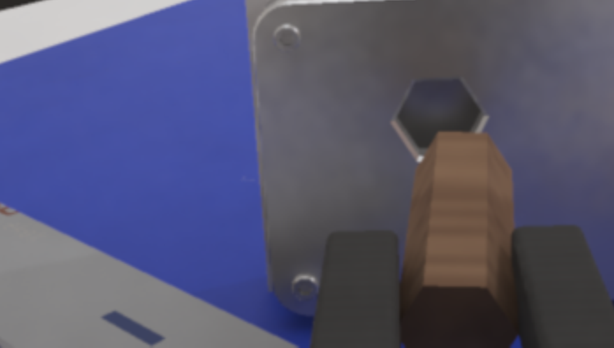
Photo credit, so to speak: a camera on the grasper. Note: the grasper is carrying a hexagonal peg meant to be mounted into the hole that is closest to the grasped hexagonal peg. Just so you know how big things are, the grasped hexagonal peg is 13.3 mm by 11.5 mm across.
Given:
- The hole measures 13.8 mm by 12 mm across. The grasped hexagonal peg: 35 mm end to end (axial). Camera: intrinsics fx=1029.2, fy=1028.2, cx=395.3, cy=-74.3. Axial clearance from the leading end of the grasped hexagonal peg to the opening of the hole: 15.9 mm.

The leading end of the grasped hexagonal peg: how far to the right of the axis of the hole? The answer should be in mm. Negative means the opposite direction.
+2.3
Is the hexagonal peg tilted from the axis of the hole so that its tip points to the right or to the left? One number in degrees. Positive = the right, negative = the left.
+6
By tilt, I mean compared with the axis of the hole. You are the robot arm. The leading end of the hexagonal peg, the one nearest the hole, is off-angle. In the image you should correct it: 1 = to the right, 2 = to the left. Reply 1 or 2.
2
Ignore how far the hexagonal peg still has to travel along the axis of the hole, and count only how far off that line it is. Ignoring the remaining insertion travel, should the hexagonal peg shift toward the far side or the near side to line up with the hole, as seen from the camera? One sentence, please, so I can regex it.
It should shift toward the near side.
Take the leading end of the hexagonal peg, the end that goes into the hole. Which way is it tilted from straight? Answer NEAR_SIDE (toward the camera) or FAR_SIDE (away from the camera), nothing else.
NEAR_SIDE
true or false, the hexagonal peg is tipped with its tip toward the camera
true
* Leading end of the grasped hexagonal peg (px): (463, 169)
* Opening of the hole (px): (439, 119)
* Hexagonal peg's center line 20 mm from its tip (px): (459, 253)
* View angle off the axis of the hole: 18°
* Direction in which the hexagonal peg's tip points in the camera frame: [0.09, -0.28, 0.96]
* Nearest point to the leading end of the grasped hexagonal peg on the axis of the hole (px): (444, 155)
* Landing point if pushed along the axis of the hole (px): (456, 132)
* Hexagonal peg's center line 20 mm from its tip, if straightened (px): (474, 231)
